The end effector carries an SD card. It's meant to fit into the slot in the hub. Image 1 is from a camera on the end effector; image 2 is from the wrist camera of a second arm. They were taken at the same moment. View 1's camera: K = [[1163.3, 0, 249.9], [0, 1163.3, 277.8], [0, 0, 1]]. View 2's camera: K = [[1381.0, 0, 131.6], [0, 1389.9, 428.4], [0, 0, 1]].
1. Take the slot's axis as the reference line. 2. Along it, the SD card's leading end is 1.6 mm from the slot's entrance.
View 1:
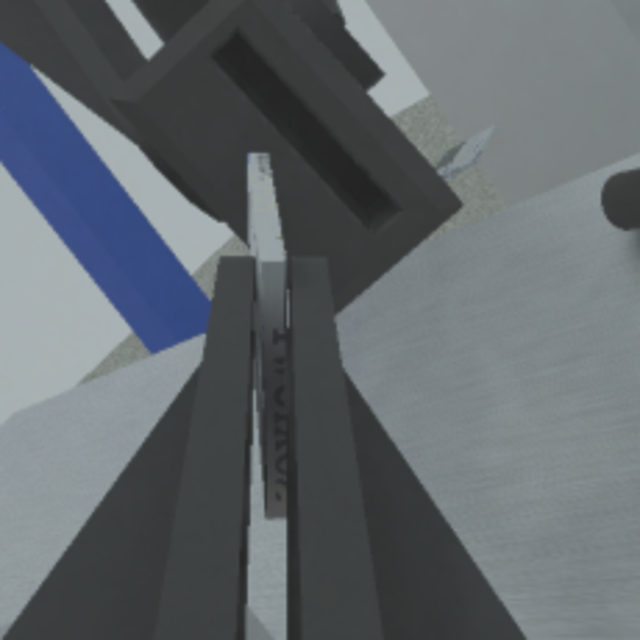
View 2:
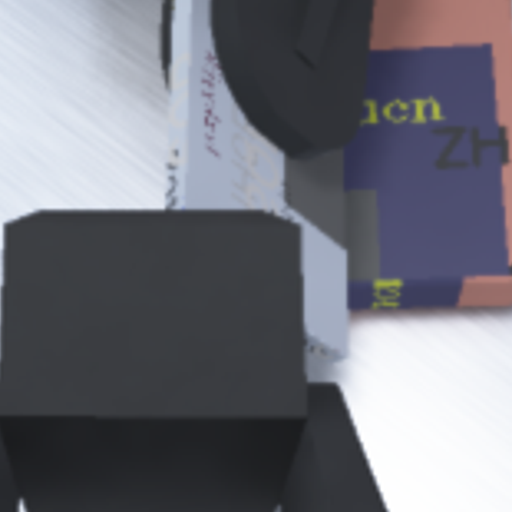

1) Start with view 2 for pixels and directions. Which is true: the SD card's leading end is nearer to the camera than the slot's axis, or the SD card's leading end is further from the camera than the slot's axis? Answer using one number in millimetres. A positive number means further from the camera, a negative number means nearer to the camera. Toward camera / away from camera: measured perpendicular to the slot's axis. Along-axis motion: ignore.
6.8

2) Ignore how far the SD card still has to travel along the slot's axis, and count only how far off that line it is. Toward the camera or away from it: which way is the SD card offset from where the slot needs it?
Away

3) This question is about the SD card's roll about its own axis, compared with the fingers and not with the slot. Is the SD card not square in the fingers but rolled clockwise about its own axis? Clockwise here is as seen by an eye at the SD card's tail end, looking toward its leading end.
no

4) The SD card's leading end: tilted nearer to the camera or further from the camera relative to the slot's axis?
nearer

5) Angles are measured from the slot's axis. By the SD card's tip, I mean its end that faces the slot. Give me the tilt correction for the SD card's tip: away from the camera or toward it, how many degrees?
Away from the camera, 6.7°

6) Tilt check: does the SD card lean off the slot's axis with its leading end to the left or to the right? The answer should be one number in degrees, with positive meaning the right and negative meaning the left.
-1.6

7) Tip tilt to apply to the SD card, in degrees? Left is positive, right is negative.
-1.6°

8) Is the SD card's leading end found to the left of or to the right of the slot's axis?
right

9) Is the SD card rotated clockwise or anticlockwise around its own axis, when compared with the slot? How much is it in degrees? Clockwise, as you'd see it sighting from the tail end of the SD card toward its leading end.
41.1° clockwise
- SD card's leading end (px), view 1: (259, 260)
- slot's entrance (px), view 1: (306, 135)
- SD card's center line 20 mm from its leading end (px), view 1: (268, 336)
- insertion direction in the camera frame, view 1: [0.02, -0.26, 0.96]
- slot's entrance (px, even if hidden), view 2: (115, 295)
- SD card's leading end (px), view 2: (262, 309)
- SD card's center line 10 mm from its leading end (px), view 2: (262, 212)
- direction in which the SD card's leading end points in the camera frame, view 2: [-0.04, 0.90, -0.43]
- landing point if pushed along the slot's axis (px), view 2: (262, 326)
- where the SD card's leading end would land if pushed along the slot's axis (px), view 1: (260, 256)

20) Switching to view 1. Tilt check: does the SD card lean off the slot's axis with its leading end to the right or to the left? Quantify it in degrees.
3.1° left

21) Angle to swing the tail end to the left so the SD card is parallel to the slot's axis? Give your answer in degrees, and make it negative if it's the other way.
3.1

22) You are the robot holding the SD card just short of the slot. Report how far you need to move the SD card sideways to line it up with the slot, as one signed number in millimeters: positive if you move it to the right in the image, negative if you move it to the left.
+4.9 mm

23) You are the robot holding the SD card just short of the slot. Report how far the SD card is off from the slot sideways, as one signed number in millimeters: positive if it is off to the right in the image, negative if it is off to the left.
-4.9 mm

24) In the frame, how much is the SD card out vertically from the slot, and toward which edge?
13.2 mm, toward the bottom edge

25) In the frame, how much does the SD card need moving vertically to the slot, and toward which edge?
13.2 mm, toward the top edge
